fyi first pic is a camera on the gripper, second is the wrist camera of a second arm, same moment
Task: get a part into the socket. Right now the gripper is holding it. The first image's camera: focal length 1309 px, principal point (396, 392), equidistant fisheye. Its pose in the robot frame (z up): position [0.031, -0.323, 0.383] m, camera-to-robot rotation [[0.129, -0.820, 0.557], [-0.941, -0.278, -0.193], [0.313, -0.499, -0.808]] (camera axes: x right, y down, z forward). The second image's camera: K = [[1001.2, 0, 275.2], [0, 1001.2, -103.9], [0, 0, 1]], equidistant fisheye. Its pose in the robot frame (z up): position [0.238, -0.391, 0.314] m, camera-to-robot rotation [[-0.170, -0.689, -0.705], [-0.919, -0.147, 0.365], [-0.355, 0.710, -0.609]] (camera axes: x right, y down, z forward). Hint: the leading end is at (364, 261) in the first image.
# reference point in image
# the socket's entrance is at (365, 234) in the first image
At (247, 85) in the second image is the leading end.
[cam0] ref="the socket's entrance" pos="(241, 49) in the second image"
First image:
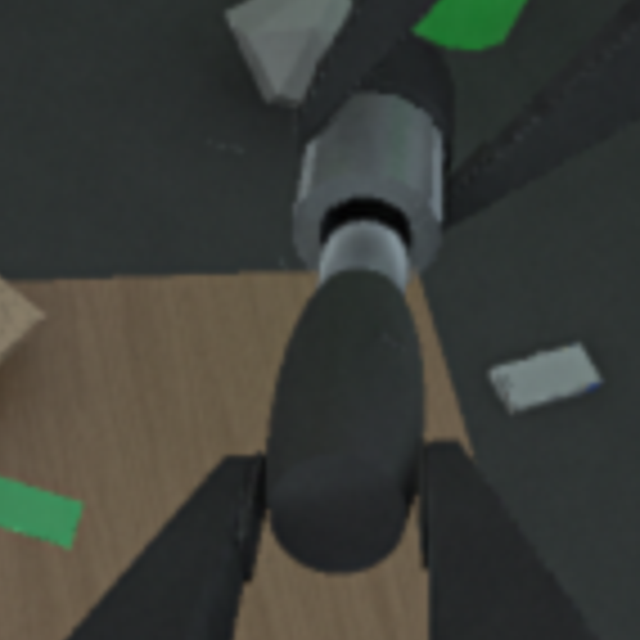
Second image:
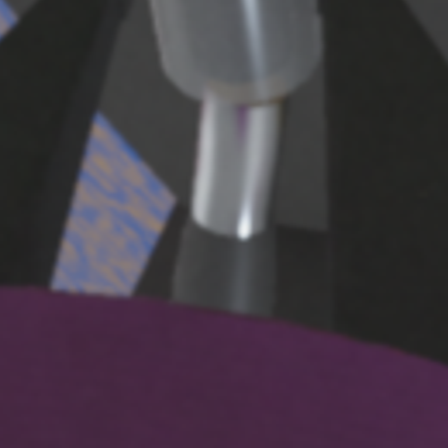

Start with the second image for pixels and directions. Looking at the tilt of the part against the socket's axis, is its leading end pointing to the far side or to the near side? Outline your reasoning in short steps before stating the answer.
Leading end at (247, 85)
30 mm back along its center line: (225, 272)
If it were straight, that would be at (267, 234)
The difference has a component of 38.9 px to the near side
At about 5.49 px/mm, that's 38.9 / 5.49 = 7.1 mm
Its rear end leans asin(7.1 / 30) = 14° that way, so its leading end points to the far side
Answer: Far side

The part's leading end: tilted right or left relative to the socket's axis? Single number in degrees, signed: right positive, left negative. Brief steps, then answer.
Leading end at (247, 85)
30 mm back along its center line: (225, 272)
If it were straight, that would be at (267, 234)
The difference has a component of 45.7 px left
At about 7.07 px/mm, that's 45.7 / 7.07 = 6.5 mm
Its rear end leans asin(6.5 / 30) = 13° that way, so its leading end points right
Answer: 13

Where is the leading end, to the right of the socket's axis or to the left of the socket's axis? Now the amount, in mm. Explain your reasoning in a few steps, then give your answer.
Leading end at (247, 85), socket at (241, 49)
Gap along the axis ≈ 5.9 mm
Pushed straight in, it lands at (242, 50)
Its miss has a component of 0.9 px right
Scale that way ≈ 8.28 px/mm
Offset = 0.9 / 8.28 = 0.1 mm
Answer: 0.1 mm right
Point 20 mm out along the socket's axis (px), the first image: (354, 333)
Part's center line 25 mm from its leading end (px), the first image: (356, 333)
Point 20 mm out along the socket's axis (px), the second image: (256, 160)
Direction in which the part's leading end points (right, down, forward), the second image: [0.11, -0.95, -0.30]
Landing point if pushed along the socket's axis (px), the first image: (367, 234)

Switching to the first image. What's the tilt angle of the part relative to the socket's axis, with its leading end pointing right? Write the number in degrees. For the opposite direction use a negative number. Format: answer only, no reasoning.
0

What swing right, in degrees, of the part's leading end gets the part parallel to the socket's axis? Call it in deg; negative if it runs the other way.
0
